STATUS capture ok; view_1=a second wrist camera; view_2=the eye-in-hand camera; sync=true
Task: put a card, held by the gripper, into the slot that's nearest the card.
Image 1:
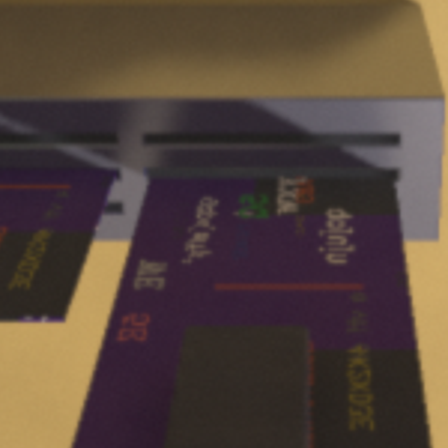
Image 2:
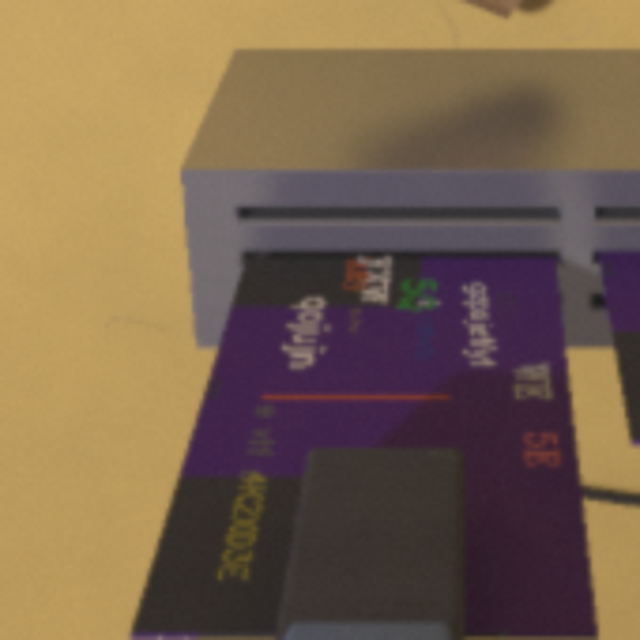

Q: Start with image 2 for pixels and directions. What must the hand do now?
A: It's lined up and straight, so slide it straight in.
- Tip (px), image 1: (272, 179)
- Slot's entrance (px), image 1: (272, 174)
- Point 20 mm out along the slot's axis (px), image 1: (268, 223)
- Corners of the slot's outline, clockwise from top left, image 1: (146, 169), (398, 169), (398, 179), (146, 179)
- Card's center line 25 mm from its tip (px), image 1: (267, 242)
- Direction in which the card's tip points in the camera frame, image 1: [0.00, -0.35, 0.94]
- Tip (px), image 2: (400, 260)
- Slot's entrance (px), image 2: (401, 259)
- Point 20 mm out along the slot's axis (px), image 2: (395, 321)
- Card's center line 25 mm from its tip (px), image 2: (393, 340)
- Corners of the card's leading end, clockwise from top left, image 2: (253, 257), (548, 257), (547, 262), (254, 262)
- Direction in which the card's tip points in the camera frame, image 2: [0.00, -0.36, 0.93]
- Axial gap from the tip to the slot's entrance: 1.3 mm
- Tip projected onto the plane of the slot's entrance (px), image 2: (401, 256)
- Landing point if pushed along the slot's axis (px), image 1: (272, 176)
